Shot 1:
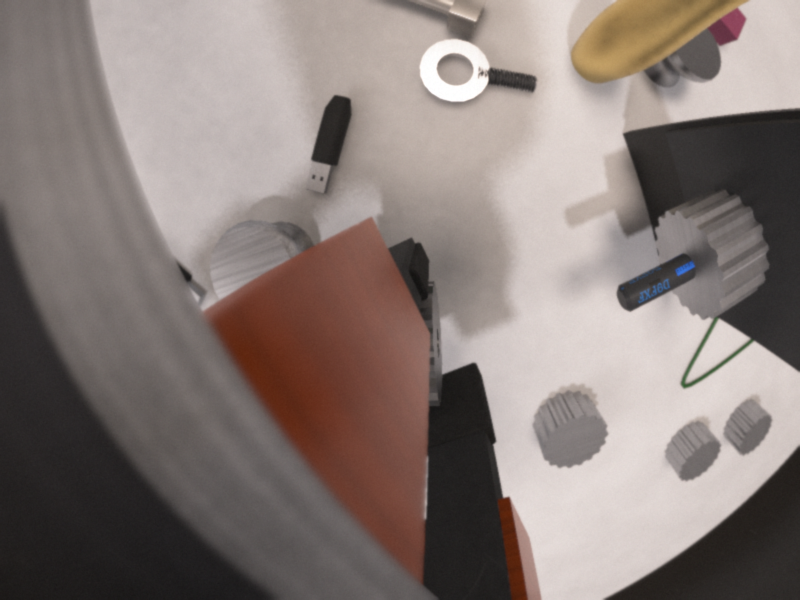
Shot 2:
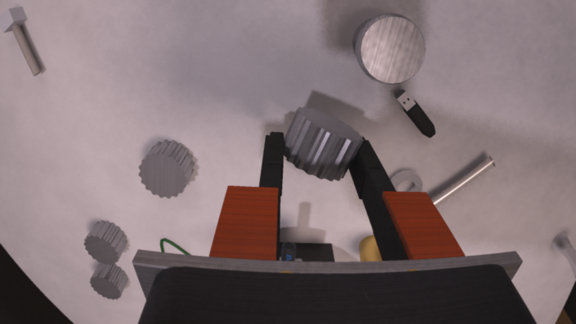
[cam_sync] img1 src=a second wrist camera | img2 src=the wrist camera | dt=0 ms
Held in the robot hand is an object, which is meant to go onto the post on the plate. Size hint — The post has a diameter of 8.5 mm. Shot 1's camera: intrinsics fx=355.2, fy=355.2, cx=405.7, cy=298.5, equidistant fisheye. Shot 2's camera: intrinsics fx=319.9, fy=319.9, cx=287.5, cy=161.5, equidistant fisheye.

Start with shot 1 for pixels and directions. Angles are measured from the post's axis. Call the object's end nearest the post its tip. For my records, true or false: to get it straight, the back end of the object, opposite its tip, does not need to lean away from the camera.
False
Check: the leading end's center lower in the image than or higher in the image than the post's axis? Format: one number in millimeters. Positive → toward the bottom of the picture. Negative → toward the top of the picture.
-10
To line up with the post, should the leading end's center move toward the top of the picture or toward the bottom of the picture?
down
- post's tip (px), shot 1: (621, 299)
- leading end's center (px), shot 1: (438, 343)
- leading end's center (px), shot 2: (312, 161)
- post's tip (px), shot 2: (289, 245)
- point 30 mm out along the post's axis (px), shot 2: (292, 204)
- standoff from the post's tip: 54 mm
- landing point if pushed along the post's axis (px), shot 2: (303, 241)
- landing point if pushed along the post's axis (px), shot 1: (609, 269)
